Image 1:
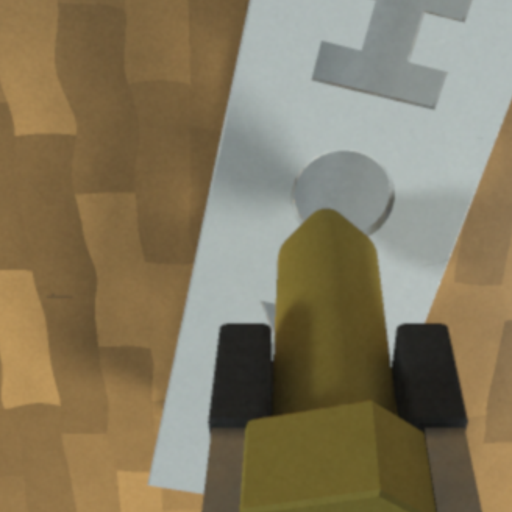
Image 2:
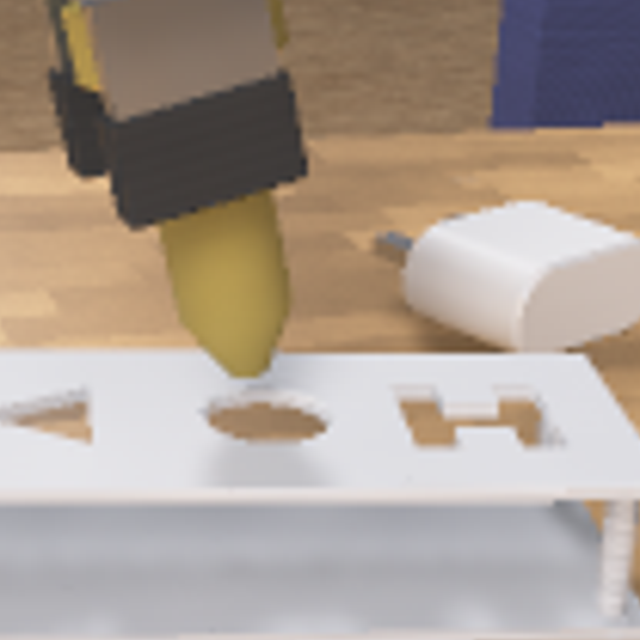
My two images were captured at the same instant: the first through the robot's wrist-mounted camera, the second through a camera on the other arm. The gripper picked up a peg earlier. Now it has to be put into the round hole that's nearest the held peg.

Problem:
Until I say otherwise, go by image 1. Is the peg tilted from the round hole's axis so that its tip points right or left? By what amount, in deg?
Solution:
4 degrees right
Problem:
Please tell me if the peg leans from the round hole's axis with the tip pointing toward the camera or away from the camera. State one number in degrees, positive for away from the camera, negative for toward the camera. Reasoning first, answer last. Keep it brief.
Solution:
Tip at (326, 221)
50 mm back along its center line: (336, 470)
If it were straight, that would be at (349, 405)
The difference has a component of 71.3 px away from the camera
At about 6.09 px/mm, that's 71.3 / 6.09 = 11.7 mm
Its rear end leans asin(11.7 / 50) = 14° that way, so its tip points toward the camera
Answer: -14
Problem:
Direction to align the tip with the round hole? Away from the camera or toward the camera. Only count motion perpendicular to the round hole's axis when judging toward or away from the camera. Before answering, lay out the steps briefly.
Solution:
Image 1: tip at (326, 221), round hole at (342, 197)
Image 2: tip at (249, 368), round hole at (267, 414)
Let g be the gap along the axis, d the offset away from image 1's camera, and s the offset to the right in image 1
s ≈ -3.9 mm
In image 1 it looks 3.8 mm out along the axis: 0.42 g + 0.91 d + 0.03 s = 3.8
In image 2 it looks 6.8 mm out along the axis: 0.91 g - 0.21 d - 0.35 s = 6.8
Solving: g = 6.3 mm, d = 1.4 mm
Answer: Toward
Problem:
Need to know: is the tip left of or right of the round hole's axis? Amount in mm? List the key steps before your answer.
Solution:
Tip at (326, 221), round hole at (342, 197)
Gap along the axis ≈ 6.3 mm
Pushed straight in, it lands at (324, 207)
Its miss has a component of 20.0 px left
Scale that way ≈ 5.16 px/mm
Offset = 20.0 / 5.16 = 3.9 mm
Answer: 3.9 mm left
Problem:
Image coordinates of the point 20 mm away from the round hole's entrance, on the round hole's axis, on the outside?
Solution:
(352, 246)
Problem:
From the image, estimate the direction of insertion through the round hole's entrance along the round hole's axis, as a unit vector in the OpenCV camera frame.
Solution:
[-0.03, -0.43, 0.90]
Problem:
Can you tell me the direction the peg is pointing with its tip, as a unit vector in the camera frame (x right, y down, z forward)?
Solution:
[0.00, -0.63, 0.77]
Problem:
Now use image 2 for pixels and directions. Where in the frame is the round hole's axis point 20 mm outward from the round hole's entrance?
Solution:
(275, 292)
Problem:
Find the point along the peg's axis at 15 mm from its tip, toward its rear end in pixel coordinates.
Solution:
(230, 280)
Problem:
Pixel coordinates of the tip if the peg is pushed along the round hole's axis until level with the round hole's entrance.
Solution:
(246, 406)
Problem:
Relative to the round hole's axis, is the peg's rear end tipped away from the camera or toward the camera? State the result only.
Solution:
Toward
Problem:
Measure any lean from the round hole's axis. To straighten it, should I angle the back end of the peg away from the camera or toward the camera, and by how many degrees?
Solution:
Away from the camera, 4 degrees
